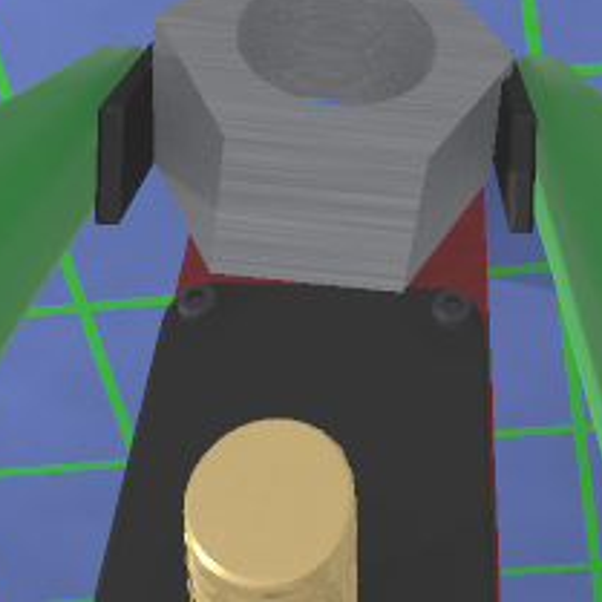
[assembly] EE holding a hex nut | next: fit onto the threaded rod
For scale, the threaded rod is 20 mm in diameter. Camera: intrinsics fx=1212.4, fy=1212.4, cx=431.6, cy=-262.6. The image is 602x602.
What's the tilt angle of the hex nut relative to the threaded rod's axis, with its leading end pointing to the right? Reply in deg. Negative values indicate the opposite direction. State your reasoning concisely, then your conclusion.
Leading end at (318, 163)
10 mm back along its center line: (329, 90)
If it were straight, that would be at (316, 91)
The difference has a component of 12.5 px to the right
At about 9.62 px/mm, that's 12.5 / 9.62 = 1.3 mm
Its back end leans asin(1.3 / 10) = 7° that way, so its leading end points to the left
Answer: -7

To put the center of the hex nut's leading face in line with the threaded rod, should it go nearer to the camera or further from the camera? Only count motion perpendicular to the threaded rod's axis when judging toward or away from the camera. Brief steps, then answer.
Leading end at (318, 163), threaded rod at (269, 494)
Gap along the axis ≈ 39.1 mm
Pushed straight on, it lands at (323, 406)
Its miss has a component of 81.7 px further from the camera
Scale that way ≈ 8.09 px/mm
Offset = 81.7 / 8.09 = 10.1 mm
Answer: nearer

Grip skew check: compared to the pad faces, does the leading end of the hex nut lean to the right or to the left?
left

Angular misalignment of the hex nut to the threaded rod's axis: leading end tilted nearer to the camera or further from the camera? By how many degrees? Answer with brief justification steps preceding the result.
Leading end at (318, 163)
10 mm back along its center line: (329, 90)
If it were straight, that would be at (316, 91)
The difference has a component of 0.6 px further from the camera
At about 6.58 px/mm, that's 0.6 / 6.58 = 0.1 mm
Its back end leans asin(0.1 / 10) = 1° that way, so its leading end points nearer to the camera
Answer: nearer, 1 deg
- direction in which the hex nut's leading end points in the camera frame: [-0.15, 0.91, 0.40]
